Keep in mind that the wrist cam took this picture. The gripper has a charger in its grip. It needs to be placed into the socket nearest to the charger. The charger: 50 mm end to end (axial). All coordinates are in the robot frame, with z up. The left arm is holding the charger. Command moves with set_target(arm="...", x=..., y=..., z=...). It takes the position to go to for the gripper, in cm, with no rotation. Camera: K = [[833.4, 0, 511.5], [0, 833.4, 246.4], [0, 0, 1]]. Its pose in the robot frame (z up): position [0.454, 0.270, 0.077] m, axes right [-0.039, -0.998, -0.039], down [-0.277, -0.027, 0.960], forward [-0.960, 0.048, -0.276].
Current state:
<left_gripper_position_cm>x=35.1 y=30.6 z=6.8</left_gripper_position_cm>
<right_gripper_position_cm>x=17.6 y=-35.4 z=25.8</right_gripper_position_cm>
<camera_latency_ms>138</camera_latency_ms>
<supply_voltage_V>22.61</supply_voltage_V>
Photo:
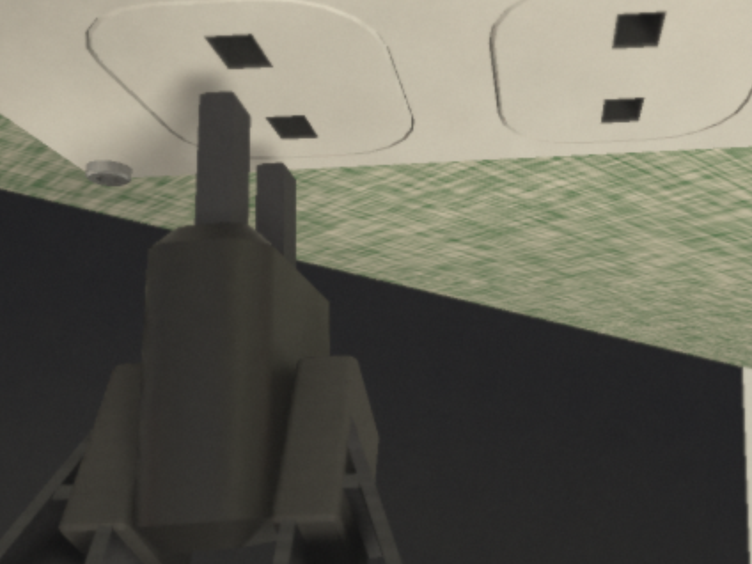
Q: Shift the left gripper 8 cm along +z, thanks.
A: set_target(arm="left", x=35.1, y=30.6, z=14.8)

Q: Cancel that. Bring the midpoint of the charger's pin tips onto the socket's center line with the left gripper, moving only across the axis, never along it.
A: set_target(arm="left", x=35.1, y=30.4, z=6.8)
